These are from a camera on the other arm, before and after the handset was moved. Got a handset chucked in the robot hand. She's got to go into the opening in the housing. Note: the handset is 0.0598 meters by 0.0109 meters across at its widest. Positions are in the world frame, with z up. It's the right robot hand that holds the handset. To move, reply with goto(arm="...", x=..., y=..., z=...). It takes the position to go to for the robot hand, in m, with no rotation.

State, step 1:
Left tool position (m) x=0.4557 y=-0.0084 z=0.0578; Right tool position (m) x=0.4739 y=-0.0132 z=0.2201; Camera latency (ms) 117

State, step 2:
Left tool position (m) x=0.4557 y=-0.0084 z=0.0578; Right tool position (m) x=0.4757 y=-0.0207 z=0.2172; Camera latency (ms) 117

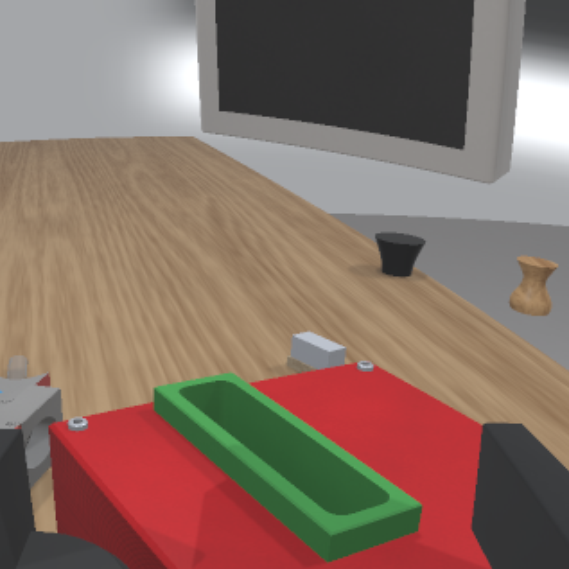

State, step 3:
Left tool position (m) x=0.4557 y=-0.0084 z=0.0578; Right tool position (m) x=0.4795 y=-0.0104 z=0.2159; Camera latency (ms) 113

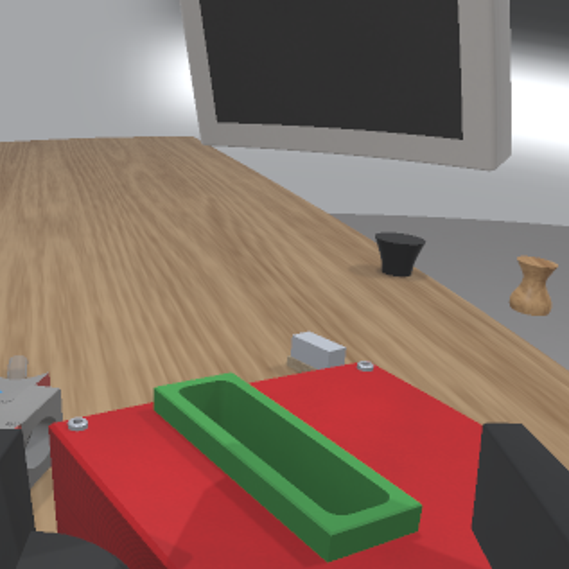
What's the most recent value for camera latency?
113 ms
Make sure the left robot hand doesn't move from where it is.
goto(arm="left", x=0.4557, y=-0.0084, z=0.0578)
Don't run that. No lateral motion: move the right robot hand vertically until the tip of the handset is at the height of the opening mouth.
goto(arm="right", x=0.4795, y=-0.0104, z=0.1546)
